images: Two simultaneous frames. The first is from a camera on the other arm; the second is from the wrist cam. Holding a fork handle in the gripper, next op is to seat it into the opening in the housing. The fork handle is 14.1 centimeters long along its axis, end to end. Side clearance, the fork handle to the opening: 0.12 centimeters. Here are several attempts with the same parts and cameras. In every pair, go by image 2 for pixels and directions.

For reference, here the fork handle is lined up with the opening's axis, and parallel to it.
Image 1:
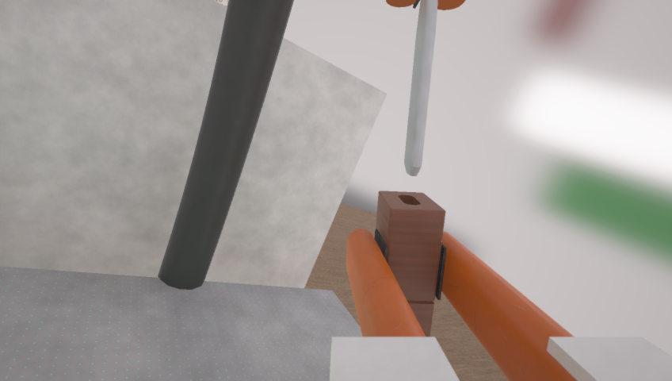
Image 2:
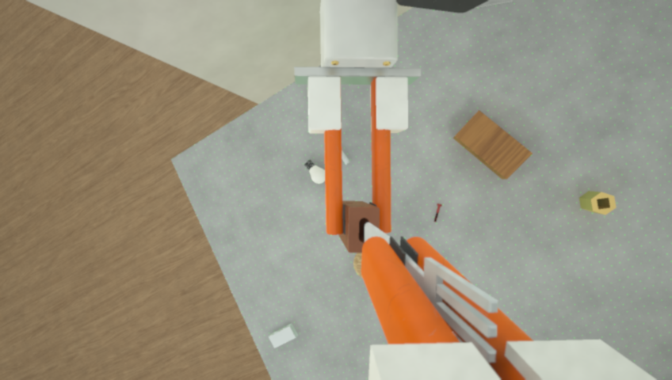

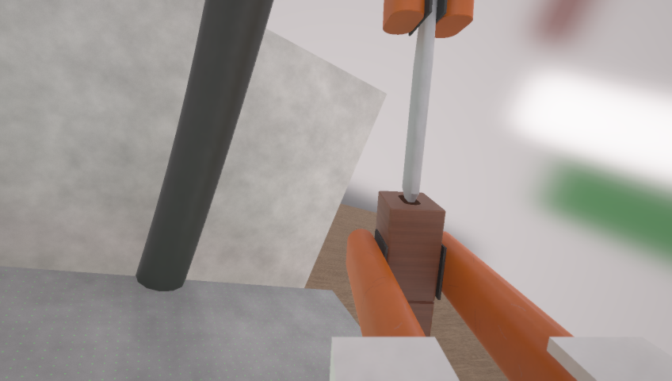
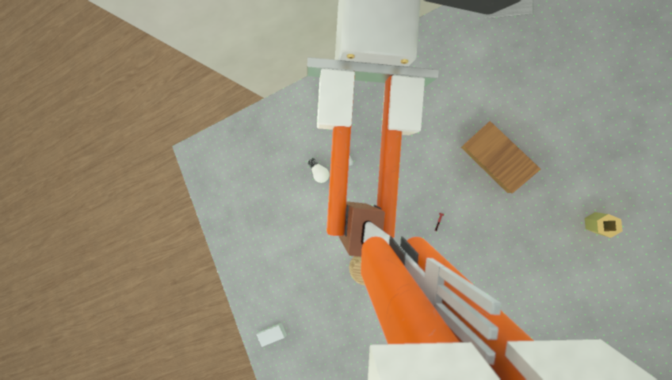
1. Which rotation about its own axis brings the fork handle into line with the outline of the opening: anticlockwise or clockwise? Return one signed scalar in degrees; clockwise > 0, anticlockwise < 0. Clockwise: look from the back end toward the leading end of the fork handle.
0
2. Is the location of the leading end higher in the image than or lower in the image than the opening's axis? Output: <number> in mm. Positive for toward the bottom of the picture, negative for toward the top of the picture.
-0.7
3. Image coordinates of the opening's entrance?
(366, 233)
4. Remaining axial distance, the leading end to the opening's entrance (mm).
0.2 mm

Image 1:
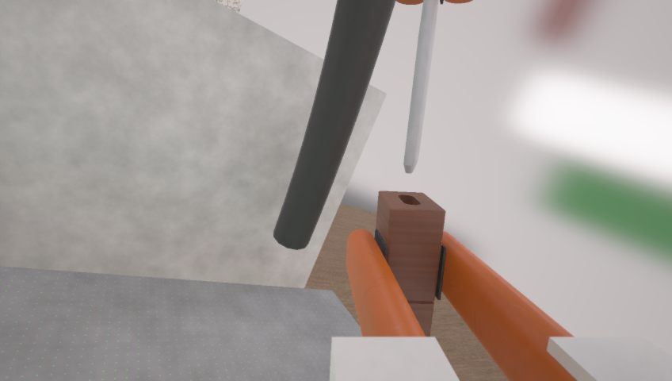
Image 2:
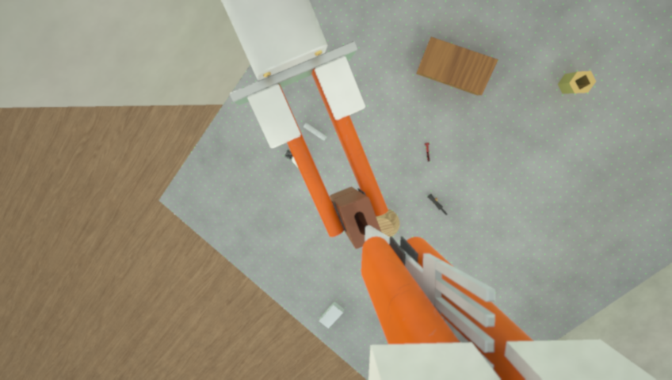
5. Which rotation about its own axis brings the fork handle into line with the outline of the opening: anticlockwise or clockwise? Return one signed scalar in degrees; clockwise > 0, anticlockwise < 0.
-23
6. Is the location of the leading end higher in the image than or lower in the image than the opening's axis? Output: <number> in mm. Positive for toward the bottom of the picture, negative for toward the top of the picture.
5.7
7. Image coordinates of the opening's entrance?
(361, 223)
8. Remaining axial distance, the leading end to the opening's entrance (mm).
10.8 mm

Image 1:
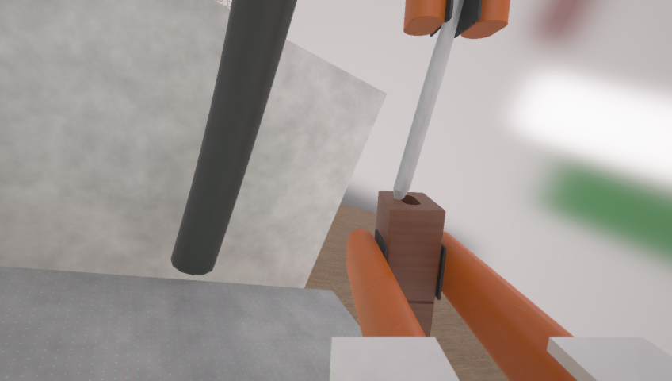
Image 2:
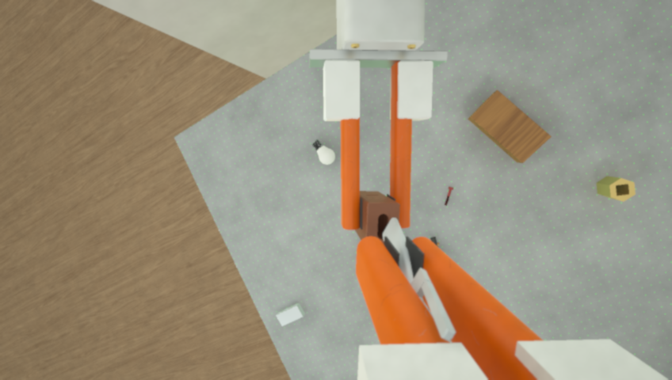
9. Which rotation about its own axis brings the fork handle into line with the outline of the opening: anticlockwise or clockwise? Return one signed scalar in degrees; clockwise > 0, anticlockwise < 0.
-26
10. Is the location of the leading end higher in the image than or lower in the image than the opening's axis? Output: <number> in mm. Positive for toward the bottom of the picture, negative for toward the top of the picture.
-0.2
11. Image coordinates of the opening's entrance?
(382, 226)
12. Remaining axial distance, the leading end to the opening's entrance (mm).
0.6 mm

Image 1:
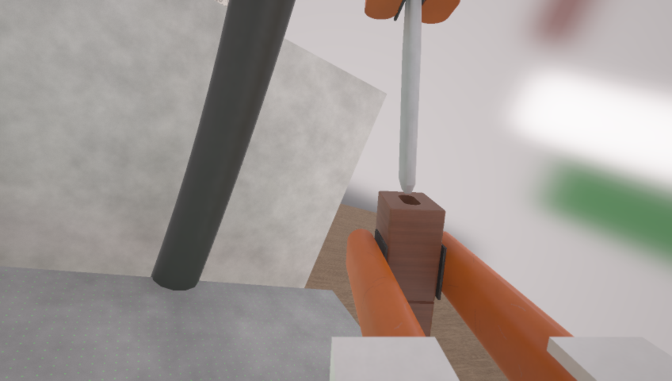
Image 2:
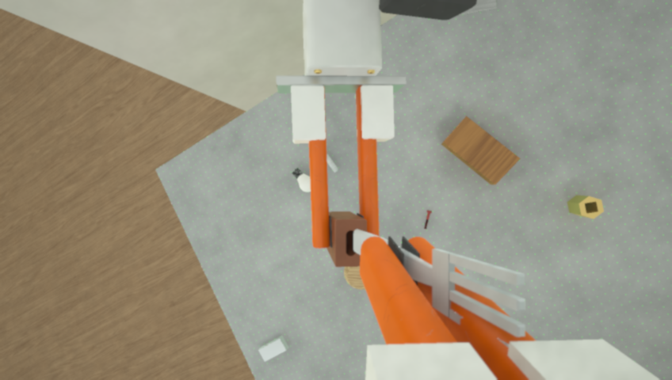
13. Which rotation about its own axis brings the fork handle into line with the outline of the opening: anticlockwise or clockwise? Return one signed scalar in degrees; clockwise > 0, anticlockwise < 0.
-1
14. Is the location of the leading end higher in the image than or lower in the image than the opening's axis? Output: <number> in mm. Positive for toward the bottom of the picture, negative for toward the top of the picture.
-2.7
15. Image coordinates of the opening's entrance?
(351, 243)
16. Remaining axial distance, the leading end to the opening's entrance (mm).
4.2 mm

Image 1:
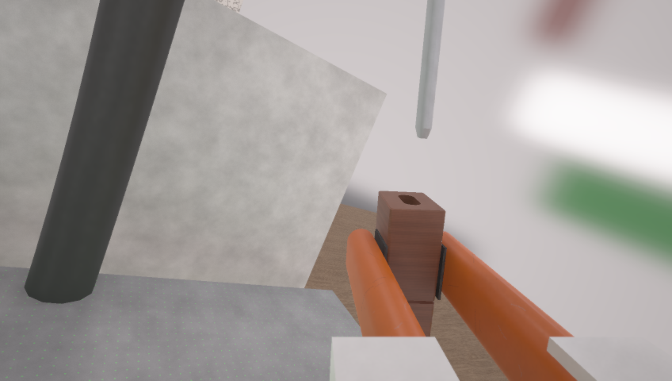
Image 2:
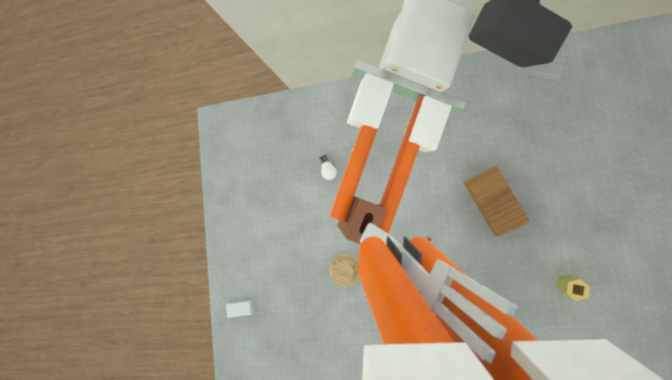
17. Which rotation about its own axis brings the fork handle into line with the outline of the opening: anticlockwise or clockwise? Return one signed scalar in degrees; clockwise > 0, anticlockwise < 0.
-4
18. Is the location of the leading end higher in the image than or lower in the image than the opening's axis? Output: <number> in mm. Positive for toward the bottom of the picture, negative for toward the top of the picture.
2.1
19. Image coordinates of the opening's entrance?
(366, 223)
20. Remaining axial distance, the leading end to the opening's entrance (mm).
24.6 mm
